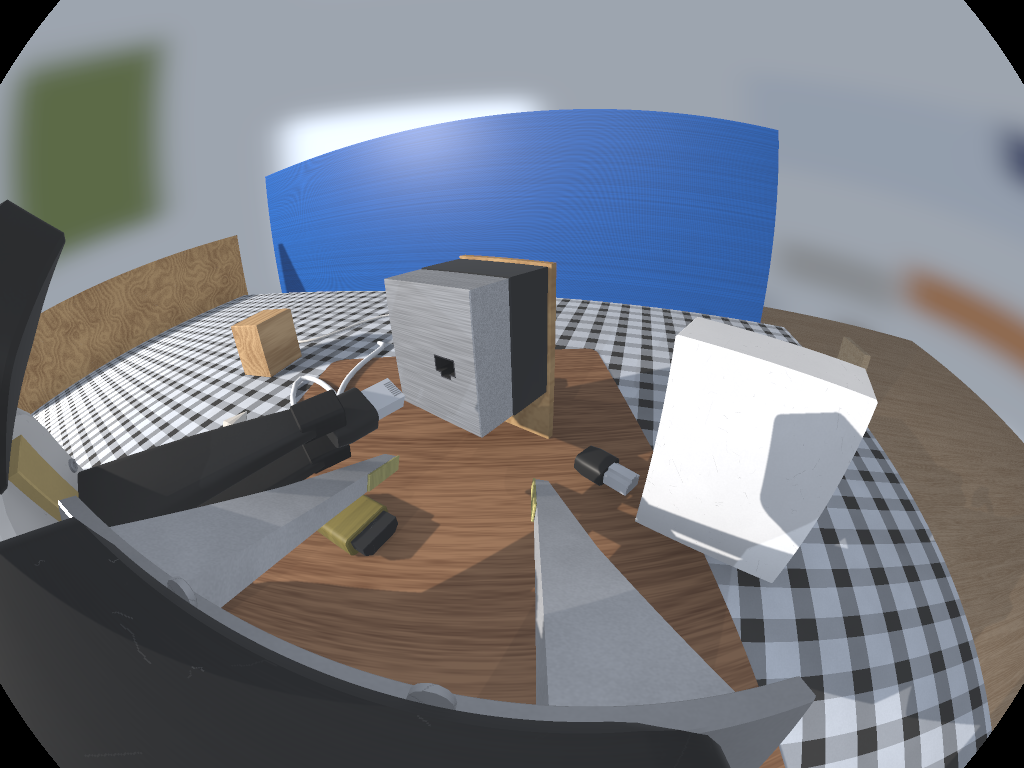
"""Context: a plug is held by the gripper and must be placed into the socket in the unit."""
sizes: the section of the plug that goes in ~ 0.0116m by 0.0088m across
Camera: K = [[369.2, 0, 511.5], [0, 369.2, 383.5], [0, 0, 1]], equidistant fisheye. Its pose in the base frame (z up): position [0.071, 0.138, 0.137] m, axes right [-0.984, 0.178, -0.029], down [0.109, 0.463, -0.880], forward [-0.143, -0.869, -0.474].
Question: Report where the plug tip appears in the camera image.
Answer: (395, 392)
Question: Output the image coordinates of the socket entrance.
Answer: (444, 365)
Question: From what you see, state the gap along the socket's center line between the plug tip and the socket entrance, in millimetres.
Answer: 28.9 mm
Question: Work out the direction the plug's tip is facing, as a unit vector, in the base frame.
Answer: [-0.74, -0.68, 0.00]
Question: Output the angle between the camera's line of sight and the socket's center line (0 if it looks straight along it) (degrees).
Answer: 54 deg
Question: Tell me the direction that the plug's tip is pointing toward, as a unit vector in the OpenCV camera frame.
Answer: [0.60, -0.39, 0.70]
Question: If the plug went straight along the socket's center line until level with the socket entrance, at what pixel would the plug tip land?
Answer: (446, 366)
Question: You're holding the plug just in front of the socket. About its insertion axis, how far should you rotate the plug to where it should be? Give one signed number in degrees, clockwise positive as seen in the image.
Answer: -25°
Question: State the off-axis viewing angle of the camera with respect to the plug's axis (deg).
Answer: 62 deg
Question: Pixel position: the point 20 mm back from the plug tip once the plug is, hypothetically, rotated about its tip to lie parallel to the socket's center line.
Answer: (355, 413)
